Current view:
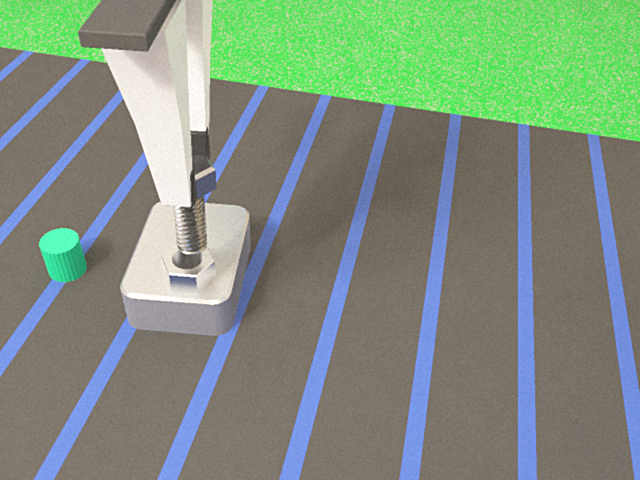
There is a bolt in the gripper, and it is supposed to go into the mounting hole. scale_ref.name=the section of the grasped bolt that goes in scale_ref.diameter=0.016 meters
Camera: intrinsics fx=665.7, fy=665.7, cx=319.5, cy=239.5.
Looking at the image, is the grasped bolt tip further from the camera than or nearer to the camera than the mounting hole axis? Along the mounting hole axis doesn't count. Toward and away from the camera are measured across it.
nearer
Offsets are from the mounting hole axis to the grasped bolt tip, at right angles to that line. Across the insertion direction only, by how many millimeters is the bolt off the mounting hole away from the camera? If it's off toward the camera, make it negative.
-4.2 mm
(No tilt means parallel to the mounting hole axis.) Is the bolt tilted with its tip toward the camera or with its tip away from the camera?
It's tilted 9° with its tip toward the camera.
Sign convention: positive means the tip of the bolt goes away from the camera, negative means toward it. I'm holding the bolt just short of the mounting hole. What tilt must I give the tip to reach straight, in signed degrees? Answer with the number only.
9
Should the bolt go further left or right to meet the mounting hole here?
left
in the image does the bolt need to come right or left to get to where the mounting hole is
left
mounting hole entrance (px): (187, 258)
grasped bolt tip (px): (192, 246)
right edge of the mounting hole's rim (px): (203, 256)
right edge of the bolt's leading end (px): (206, 245)
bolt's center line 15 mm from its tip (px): (190, 222)
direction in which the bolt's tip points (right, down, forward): [-0.04, 0.83, 0.55]
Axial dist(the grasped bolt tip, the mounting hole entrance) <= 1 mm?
no
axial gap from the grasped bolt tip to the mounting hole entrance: 12.0 mm
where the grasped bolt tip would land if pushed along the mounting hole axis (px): (194, 262)
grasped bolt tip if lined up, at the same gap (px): (185, 242)
